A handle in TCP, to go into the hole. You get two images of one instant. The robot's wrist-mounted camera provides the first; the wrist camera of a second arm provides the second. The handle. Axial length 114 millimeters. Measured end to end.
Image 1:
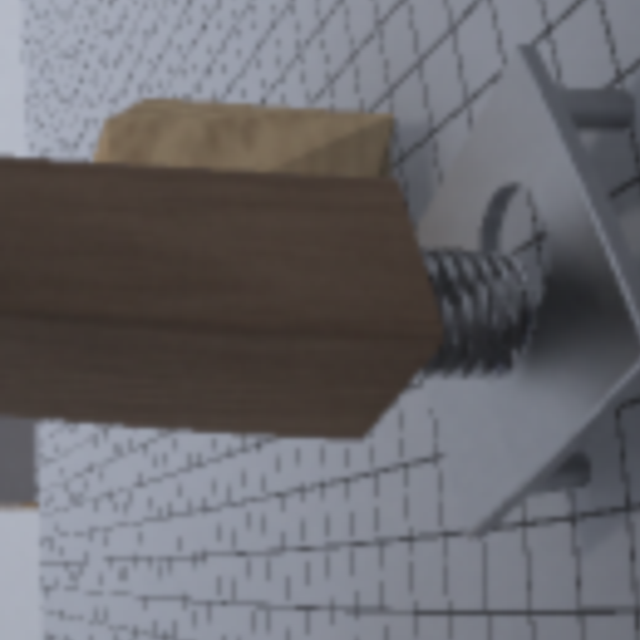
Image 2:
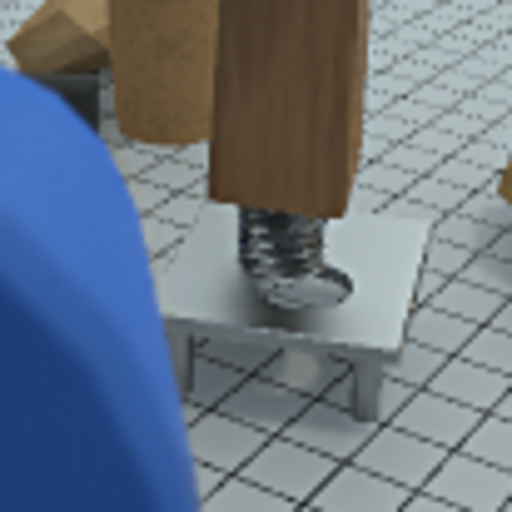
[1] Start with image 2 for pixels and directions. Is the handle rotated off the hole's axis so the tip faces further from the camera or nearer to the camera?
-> further
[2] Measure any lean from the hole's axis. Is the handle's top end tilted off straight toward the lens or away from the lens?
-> Toward the lens, 5 degrees.
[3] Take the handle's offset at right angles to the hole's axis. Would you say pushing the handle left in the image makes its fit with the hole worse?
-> Yes
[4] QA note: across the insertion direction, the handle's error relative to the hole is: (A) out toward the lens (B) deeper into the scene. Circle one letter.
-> B
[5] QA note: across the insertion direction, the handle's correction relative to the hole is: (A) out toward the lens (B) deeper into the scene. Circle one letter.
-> A
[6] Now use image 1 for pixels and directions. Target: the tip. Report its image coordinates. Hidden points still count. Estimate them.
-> [501, 315]
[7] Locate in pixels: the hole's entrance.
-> [512, 252]
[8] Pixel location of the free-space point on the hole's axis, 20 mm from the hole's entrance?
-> [364, 258]
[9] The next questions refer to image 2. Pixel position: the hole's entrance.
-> [304, 284]
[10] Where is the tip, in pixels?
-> [280, 261]
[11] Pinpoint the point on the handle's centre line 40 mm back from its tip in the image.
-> [293, 54]
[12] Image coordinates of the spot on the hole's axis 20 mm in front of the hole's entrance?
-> [309, 178]
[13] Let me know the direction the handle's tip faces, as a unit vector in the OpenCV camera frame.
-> [-0.03, 0.74, 0.67]
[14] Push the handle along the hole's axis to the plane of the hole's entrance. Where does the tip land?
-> [279, 265]
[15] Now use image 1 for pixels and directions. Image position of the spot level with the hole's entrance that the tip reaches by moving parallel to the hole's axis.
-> [507, 315]
